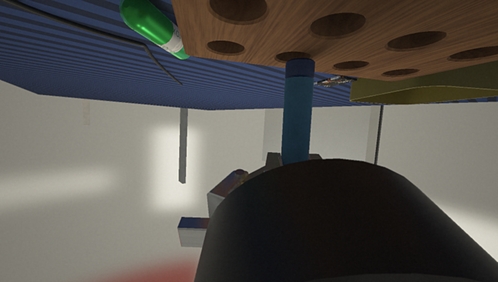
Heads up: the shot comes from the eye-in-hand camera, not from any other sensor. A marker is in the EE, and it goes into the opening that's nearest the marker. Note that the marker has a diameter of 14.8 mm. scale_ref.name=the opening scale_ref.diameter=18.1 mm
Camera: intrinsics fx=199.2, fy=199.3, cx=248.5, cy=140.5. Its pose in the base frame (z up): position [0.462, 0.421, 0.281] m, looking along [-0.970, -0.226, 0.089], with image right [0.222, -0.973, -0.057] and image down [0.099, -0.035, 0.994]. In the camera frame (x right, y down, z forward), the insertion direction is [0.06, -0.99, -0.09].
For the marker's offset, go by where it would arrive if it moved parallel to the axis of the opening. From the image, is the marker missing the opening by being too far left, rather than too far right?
No
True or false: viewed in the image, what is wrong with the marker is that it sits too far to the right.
True
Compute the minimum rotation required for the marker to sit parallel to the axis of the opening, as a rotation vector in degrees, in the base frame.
[-2, 1, 0]
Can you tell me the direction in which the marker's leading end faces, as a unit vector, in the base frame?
[0.02, 0.03, -1.00]
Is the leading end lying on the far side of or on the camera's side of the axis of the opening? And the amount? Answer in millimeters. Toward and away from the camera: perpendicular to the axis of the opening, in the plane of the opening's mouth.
camera's side, 2.3 mm
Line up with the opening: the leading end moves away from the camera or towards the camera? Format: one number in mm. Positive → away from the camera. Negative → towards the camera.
2.3
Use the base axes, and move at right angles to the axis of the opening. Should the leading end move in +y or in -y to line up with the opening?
+y
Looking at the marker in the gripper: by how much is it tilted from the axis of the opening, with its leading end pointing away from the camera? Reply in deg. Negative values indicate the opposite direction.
-2
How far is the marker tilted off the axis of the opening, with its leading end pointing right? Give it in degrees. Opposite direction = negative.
-1
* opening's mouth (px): [293, 58]
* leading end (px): [300, 61]
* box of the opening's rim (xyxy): [275, 52, 310, 63]
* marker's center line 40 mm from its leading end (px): [295, 138]
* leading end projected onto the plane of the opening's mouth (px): [300, 56]
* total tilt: 2 degrees
